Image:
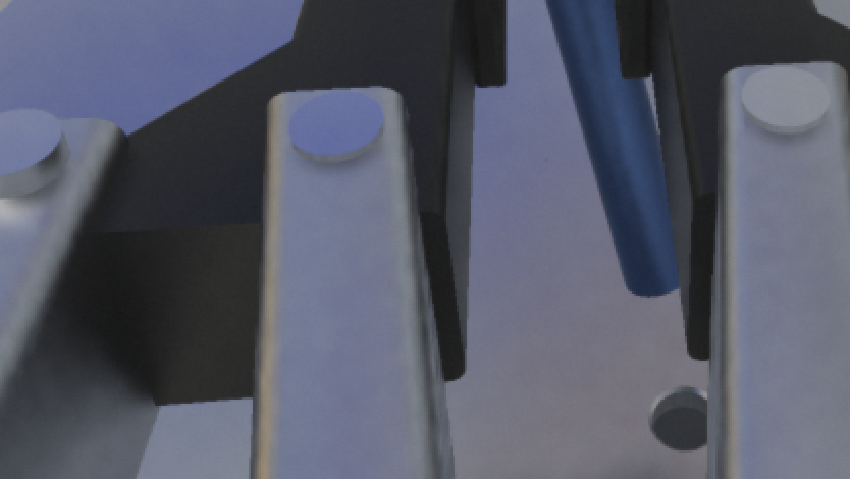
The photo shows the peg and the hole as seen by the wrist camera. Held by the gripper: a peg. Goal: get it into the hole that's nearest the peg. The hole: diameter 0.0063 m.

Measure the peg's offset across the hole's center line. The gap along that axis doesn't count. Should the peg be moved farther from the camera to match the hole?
No

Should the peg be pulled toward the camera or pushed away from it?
pulled

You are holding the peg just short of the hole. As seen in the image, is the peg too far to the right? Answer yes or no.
No

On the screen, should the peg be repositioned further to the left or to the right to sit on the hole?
It should be repositioned further to the right.

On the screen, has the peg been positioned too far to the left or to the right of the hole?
It has been positioned too far to the left.

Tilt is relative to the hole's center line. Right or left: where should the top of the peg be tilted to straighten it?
right

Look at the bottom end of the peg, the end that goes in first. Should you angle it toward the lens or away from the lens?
away

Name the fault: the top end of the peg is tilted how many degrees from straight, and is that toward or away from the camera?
14 degrees away from the camera
